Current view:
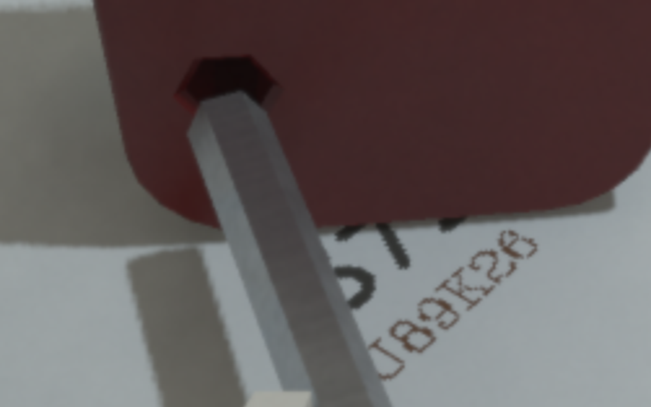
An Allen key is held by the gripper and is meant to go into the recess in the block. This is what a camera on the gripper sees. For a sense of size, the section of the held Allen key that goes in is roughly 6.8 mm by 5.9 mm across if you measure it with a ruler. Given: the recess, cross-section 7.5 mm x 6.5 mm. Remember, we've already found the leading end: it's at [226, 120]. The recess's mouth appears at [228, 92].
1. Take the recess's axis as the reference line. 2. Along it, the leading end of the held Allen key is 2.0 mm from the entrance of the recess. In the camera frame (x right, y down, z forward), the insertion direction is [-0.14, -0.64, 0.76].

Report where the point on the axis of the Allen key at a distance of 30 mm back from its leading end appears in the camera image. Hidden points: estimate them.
[318, 352]

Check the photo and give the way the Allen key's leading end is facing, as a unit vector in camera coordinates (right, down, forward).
[-0.41, -0.56, 0.73]

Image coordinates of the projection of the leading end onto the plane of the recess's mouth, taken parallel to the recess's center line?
[227, 105]

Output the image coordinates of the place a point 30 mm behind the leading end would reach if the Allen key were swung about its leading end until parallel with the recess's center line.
[207, 388]

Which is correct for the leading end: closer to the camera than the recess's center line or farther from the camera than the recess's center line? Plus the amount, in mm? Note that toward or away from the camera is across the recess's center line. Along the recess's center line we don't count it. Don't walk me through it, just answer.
farther, 1.4 mm

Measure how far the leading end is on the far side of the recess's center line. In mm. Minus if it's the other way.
1.4

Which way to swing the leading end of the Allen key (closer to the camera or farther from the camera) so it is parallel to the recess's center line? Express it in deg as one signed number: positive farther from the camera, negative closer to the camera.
-6

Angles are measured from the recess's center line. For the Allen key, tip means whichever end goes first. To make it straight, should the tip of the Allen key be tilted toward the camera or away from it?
The tip should be tilted 6° toward the camera.

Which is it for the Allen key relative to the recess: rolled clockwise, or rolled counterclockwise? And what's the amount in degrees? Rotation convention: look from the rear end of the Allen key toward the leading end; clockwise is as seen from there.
counterclockwise, 2°

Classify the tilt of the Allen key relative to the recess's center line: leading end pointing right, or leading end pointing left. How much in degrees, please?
left, 15°

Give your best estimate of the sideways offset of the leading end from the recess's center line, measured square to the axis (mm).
1.4 mm
